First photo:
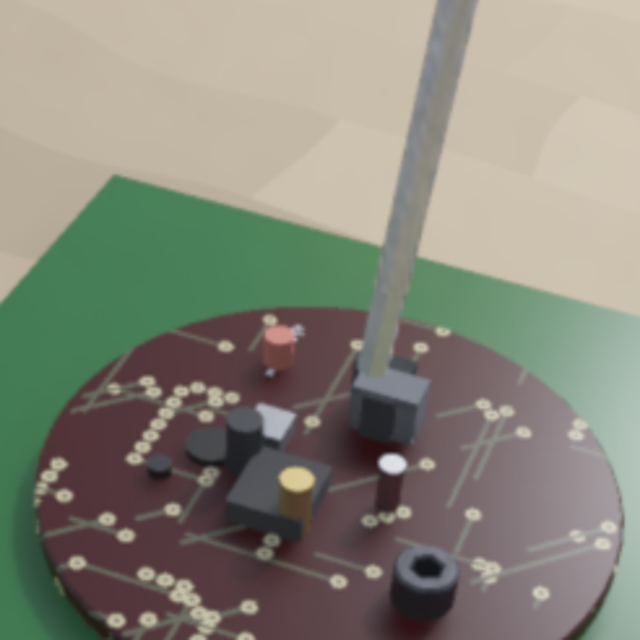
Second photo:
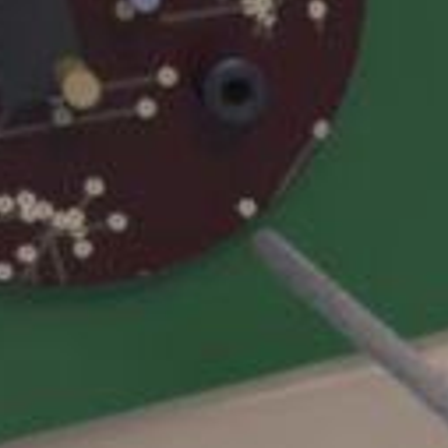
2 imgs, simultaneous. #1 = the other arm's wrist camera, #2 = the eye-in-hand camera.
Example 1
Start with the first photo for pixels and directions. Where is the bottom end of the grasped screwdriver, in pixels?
(372, 369)
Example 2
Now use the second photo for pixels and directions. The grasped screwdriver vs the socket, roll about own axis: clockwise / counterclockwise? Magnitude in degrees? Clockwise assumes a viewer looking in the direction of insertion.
Can't tell exactly from this view: somewhere between 22.0° clockwise and 8.0° counterclockwise. A closer look or another angle would help.
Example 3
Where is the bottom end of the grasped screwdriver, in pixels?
(263, 242)
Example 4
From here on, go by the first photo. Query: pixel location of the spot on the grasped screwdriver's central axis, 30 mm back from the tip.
(437, 86)
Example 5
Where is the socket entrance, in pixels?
(427, 566)
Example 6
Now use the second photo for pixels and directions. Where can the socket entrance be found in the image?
(237, 94)
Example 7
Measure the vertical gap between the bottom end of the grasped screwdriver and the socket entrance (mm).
29 mm
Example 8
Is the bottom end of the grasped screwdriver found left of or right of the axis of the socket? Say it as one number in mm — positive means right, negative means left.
-8
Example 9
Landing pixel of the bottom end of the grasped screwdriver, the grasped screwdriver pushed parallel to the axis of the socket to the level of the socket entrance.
(180, 145)
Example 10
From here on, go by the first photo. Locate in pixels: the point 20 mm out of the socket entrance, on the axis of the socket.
(450, 431)
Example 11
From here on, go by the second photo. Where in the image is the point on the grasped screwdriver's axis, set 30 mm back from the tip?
(392, 354)
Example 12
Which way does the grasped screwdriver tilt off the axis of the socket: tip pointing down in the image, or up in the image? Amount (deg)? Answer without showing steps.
down, 1.2°
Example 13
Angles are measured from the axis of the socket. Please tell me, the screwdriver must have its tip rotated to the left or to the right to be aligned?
To the right.
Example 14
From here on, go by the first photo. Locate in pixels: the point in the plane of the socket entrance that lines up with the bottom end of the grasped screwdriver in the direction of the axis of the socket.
(348, 573)
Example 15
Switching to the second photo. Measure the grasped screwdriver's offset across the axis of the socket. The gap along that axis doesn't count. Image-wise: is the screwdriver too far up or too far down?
Too far down
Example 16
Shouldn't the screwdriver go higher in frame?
Yes
